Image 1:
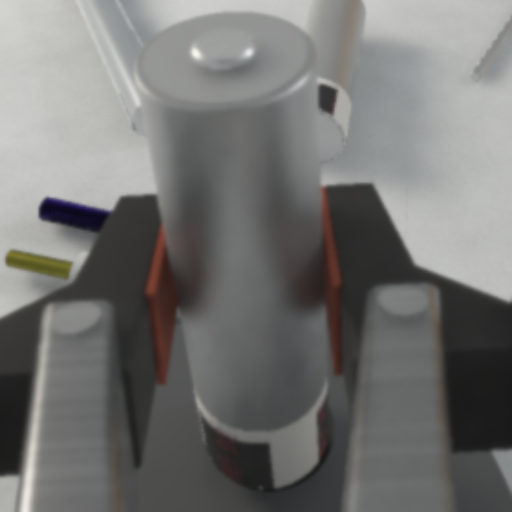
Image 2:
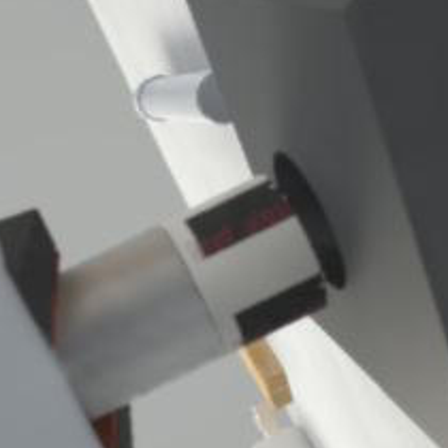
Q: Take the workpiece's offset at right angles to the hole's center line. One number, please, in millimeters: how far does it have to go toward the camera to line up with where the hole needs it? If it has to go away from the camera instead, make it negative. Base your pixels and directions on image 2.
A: -1.1 mm
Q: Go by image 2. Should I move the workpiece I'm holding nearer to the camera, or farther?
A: I should move it farther.
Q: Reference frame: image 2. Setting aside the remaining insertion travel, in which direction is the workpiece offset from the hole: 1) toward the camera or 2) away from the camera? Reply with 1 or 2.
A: 1
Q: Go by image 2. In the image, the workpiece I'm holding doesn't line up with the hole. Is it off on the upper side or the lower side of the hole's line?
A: lower
